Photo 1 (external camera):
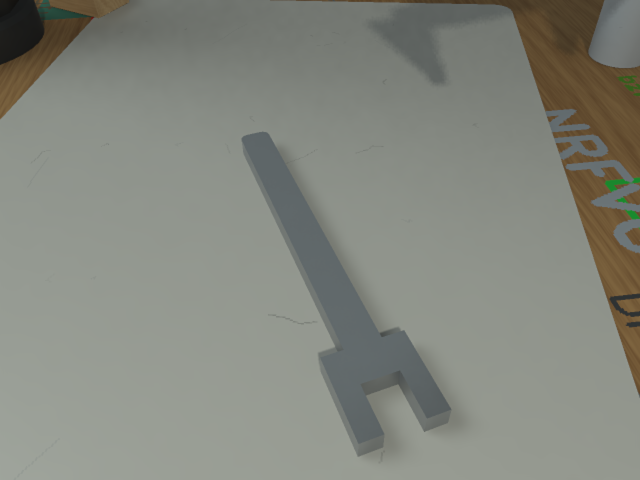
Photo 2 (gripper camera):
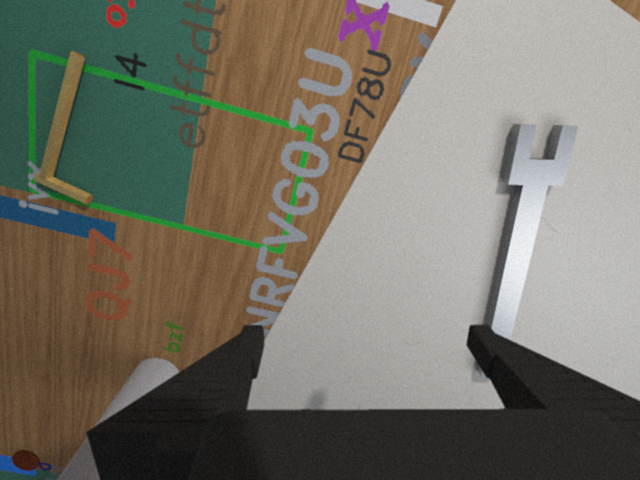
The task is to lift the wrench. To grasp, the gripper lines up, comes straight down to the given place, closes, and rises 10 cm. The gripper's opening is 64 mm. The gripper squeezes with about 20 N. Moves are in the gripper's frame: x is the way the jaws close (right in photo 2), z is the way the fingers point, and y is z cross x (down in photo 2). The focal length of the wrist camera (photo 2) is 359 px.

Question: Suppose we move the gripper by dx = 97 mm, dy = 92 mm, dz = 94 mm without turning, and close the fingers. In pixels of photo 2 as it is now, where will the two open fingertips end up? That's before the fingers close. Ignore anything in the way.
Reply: [441, 368] and [539, 368]

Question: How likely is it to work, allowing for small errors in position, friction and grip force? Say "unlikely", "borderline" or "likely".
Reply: borderline

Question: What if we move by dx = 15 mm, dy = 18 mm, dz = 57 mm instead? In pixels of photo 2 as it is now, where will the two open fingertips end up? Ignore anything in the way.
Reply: [314, 296] and [447, 296]

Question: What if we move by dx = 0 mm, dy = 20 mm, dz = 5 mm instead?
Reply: [269, 375] and [453, 375]
